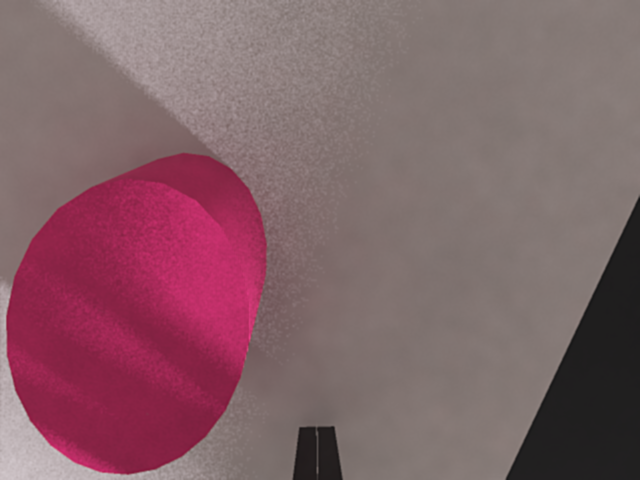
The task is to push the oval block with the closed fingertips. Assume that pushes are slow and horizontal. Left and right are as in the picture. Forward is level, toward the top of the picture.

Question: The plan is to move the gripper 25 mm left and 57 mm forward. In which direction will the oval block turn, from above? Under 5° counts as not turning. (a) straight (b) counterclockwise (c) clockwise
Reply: b

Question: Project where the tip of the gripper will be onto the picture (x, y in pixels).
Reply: [235, 296]

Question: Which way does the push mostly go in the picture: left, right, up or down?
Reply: up

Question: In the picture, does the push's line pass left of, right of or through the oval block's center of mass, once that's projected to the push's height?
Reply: Right of it

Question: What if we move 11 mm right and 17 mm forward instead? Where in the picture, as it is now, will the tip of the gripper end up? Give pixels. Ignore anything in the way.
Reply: [349, 398]

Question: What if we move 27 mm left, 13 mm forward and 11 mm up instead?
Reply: [232, 434]
